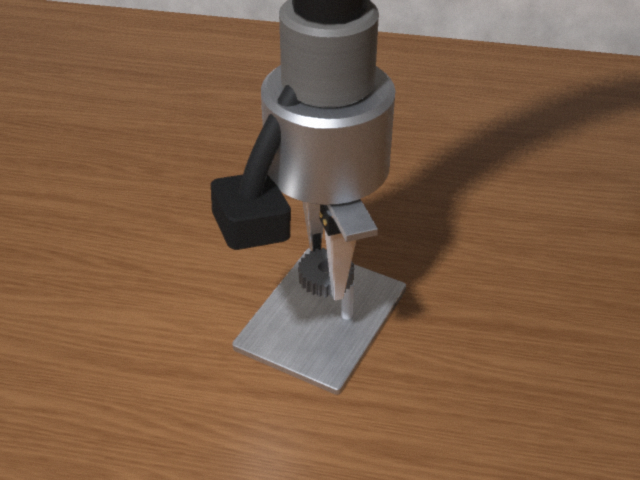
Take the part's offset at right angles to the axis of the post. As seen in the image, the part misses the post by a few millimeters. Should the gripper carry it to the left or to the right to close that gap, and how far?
To the right, 16.3 mm
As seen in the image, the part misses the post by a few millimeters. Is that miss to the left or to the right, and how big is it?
To the left, 16.3 mm
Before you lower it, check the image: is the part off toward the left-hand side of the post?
Yes
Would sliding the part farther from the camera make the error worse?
No
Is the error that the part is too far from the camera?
No
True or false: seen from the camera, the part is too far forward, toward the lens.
True
